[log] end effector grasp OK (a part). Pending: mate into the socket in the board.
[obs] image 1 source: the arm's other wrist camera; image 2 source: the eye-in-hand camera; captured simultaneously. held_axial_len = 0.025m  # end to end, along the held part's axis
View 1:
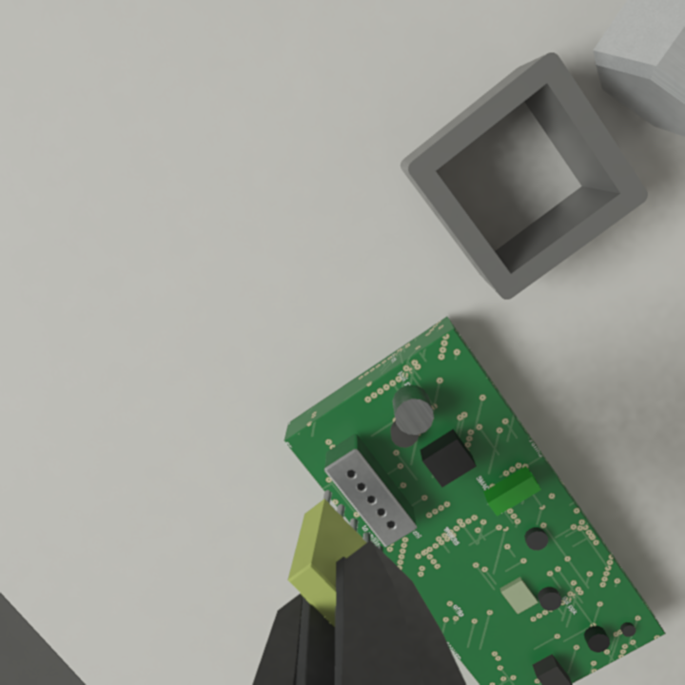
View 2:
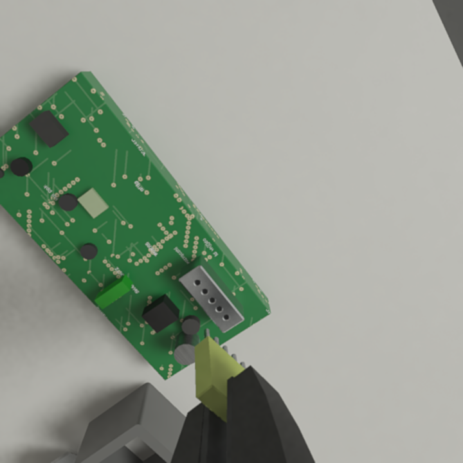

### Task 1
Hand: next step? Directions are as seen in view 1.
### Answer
Tilt the part's tail end 3.6° right, pivoting on its leading end. Twist it 5.8° clockwise, as seen from its tail end. Move the part 3.3 mm right and 5.1 mm away from the camera. Then guide it straight in.
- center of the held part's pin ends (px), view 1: [354, 521]
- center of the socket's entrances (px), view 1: [371, 500]
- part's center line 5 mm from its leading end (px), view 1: [352, 537]
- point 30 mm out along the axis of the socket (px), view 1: [376, 595]
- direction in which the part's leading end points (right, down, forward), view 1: [0.08, -0.28, 0.96]
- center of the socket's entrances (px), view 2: [212, 300]
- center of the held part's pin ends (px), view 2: [224, 347]
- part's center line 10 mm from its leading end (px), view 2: [228, 371]
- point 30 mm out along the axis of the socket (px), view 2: [210, 363]
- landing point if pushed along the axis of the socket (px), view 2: [224, 315]
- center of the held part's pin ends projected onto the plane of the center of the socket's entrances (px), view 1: [354, 477]
